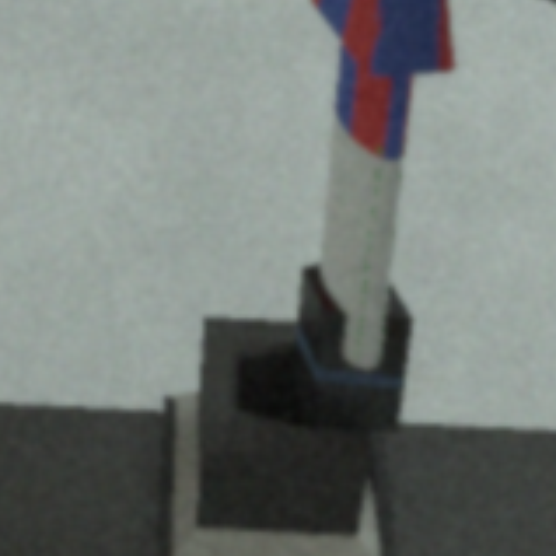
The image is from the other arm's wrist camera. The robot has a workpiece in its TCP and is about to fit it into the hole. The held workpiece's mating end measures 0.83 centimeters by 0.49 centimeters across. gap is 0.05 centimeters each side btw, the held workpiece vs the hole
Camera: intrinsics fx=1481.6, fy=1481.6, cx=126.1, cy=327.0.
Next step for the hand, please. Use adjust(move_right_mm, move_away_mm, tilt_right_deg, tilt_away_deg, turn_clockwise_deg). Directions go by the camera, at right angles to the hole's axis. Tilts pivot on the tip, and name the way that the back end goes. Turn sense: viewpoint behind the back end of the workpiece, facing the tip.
adjust(-3.7, 1.5, 1, -2, 12)
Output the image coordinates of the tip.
(339, 400)
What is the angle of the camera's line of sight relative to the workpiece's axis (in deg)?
54.8 degrees
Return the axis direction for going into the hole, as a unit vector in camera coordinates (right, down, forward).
[-0.03, 0.82, 0.57]
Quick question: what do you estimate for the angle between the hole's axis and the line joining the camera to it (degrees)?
53.5 degrees
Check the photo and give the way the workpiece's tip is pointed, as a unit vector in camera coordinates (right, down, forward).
[-0.01, 0.84, 0.54]
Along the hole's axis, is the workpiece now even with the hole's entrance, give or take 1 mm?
yes
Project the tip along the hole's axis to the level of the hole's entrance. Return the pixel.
(339, 403)
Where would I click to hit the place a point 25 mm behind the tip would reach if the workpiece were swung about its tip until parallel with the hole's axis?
(391, 26)
